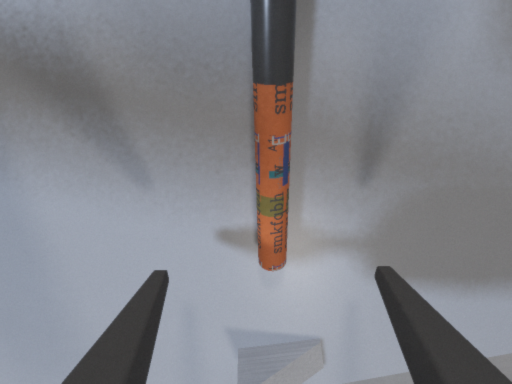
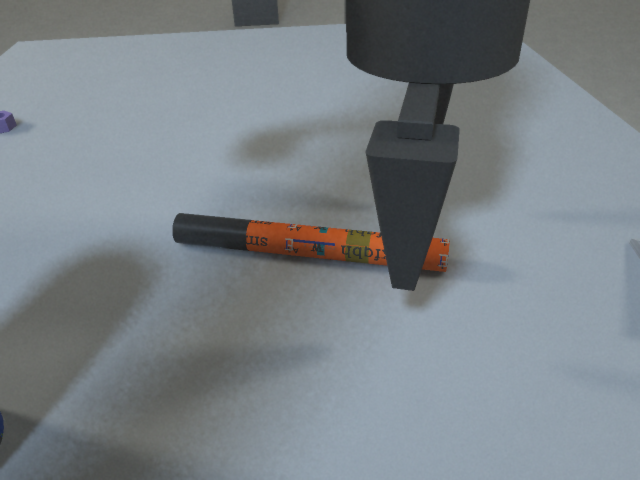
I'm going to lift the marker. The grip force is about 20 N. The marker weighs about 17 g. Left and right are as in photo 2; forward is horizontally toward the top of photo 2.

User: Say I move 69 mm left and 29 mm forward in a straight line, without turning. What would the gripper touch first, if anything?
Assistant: Nothing
